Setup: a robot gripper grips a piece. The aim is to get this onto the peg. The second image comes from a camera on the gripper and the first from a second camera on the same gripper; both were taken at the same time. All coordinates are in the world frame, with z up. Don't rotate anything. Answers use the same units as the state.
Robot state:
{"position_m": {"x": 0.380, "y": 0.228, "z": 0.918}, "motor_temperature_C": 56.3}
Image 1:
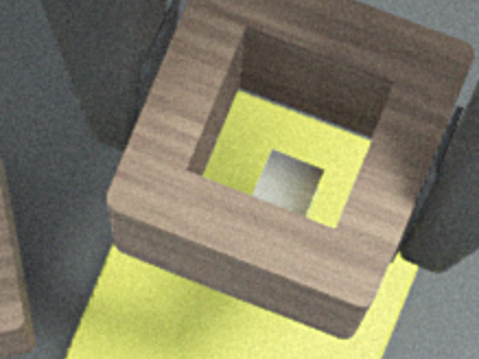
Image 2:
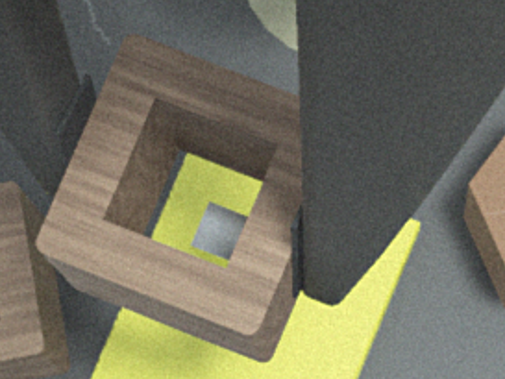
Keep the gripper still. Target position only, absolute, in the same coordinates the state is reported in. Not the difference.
{"x": 0.380, "y": 0.228, "z": 0.918}

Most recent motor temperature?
56.3 C
